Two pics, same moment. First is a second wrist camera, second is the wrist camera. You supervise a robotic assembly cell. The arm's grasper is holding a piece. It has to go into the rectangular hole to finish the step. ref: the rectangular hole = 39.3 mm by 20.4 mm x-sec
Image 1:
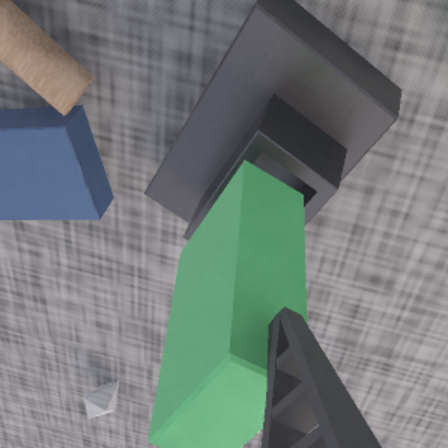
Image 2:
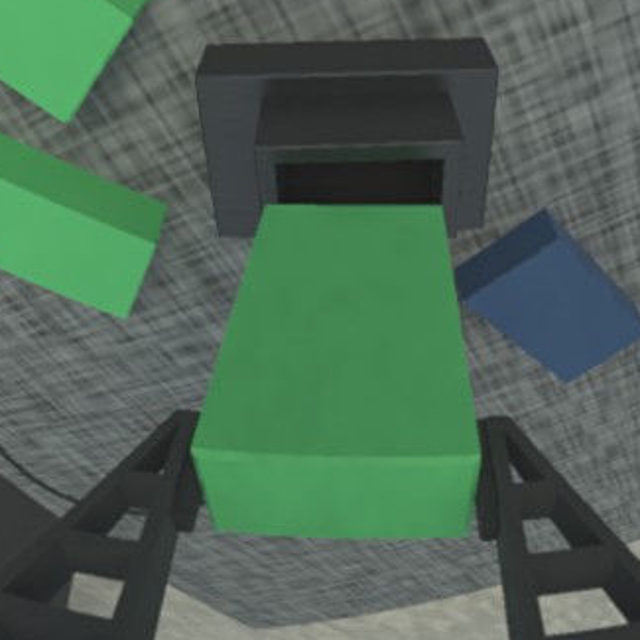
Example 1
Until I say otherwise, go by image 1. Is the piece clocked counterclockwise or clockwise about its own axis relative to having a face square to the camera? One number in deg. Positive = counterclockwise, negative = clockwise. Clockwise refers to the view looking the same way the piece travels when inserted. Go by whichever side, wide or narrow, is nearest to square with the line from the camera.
-28

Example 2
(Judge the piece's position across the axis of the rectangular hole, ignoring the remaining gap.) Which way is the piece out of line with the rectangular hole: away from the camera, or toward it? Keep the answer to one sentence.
It is out of line toward the camera.

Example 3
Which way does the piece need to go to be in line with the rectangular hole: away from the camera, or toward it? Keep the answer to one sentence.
It needs to go away from the camera.

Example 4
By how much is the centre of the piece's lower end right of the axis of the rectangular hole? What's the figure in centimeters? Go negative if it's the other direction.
-0.38

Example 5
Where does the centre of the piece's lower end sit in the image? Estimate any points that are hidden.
(239, 223)

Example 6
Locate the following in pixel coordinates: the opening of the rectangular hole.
(255, 215)

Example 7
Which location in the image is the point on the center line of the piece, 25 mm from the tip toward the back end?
(234, 278)

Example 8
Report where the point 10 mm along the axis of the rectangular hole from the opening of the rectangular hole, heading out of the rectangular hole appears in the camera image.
(248, 234)

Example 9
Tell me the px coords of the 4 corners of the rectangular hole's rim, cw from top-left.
(262, 151), (317, 191), (249, 269), (199, 237)

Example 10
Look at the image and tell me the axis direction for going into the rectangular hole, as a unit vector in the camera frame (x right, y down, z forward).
[0.21, -0.74, 0.64]

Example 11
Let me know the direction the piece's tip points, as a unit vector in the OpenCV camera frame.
[0.04, -0.77, 0.63]

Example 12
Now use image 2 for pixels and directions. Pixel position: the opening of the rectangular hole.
(360, 196)

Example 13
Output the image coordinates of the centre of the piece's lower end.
(354, 241)

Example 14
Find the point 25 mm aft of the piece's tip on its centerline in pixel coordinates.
(349, 307)

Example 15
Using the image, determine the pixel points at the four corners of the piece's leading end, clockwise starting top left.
(270, 206), (436, 207), (433, 273), (276, 272)

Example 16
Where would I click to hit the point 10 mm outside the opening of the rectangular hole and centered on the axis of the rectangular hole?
(362, 223)

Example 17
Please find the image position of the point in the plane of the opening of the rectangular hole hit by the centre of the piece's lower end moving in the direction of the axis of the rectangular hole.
(352, 212)

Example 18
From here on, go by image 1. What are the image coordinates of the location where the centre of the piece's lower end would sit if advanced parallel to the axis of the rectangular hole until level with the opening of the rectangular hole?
(246, 203)

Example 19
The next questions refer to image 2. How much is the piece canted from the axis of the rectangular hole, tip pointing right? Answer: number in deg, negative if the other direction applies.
4

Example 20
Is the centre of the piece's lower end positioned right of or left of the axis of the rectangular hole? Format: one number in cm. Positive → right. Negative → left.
-0.21

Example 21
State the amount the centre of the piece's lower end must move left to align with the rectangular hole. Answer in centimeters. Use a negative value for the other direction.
-0.21
